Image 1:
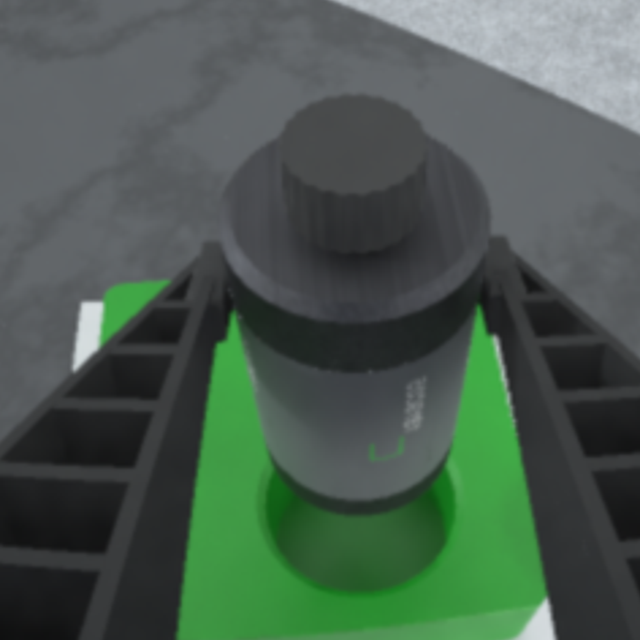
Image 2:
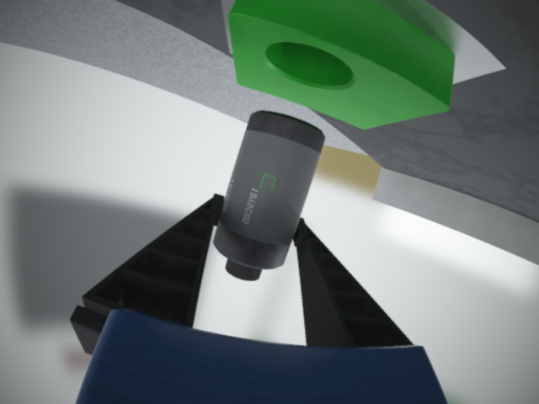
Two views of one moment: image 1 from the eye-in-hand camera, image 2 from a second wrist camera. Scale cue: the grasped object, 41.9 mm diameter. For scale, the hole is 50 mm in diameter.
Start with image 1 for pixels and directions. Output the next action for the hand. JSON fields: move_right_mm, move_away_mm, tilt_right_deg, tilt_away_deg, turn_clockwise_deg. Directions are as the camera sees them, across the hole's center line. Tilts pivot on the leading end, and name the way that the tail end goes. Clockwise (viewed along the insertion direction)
{"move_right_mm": 0.0, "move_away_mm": -2.0, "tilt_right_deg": 0, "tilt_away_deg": 0, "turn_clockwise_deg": 0}
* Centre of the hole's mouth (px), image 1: (360, 498)
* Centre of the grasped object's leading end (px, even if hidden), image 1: (359, 433)
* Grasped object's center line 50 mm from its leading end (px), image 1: (356, 300)
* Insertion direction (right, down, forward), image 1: [-0.02, 0.67, 0.74]
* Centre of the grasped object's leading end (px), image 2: (289, 123)
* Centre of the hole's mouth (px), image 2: (307, 68)
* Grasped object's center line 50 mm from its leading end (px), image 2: (261, 211)
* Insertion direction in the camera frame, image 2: [0.30, -0.94, -0.13]
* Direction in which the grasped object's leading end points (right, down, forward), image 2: [0.30, -0.95, -0.13]
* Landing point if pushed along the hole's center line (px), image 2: (306, 69)
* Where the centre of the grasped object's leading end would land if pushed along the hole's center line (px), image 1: (360, 491)
